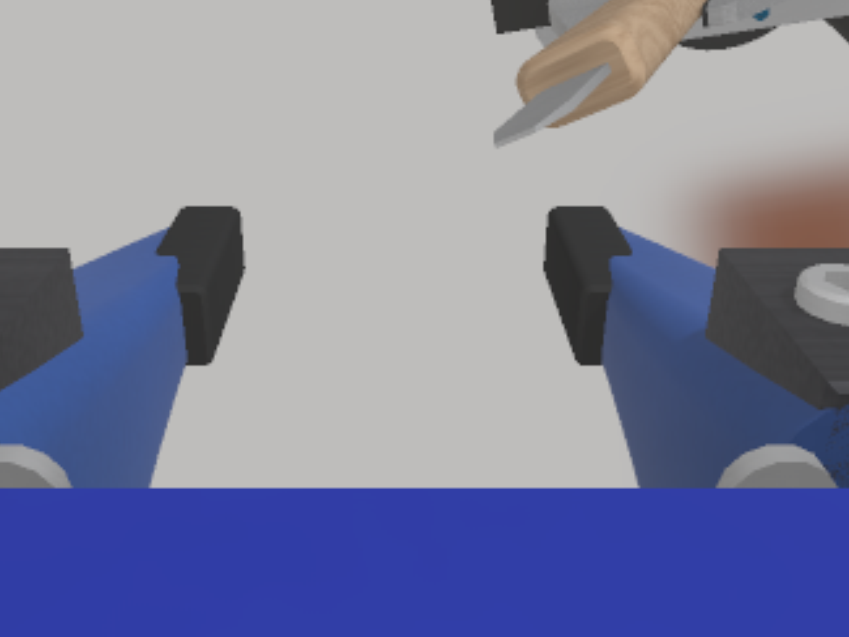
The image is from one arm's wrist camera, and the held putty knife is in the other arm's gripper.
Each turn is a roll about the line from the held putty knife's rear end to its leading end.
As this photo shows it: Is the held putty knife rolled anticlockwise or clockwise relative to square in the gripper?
anticlockwise
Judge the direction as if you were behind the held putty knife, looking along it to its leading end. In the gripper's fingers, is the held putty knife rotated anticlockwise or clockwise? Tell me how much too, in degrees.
16° clockwise
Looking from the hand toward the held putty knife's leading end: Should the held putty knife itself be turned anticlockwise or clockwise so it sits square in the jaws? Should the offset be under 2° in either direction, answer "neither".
anticlockwise
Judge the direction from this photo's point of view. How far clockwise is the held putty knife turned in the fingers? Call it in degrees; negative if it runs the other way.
-16
